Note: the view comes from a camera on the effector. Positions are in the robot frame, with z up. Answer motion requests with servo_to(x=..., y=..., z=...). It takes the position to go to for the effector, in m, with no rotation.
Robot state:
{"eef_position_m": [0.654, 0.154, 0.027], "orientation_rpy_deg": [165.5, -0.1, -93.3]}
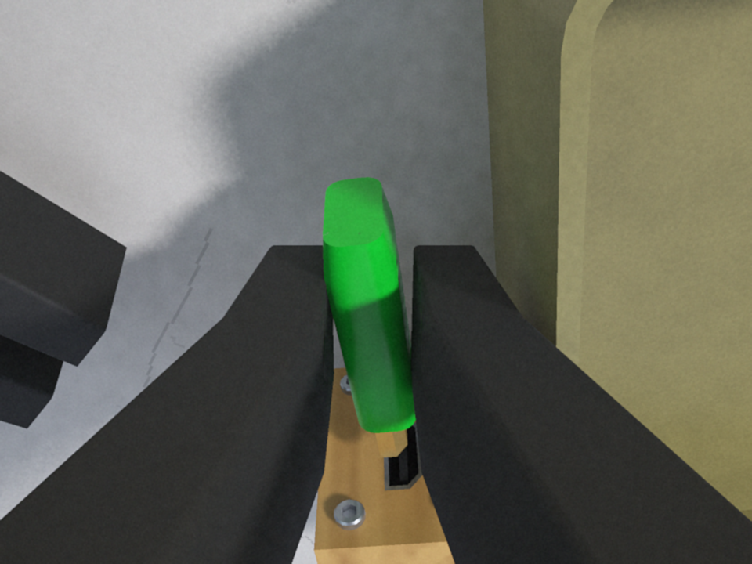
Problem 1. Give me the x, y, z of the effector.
[0.654, 0.154, 0.027]
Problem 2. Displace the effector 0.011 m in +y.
servo_to(x=0.654, y=0.165, z=0.027)
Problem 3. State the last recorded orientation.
[165.5, -0.1, -93.3]
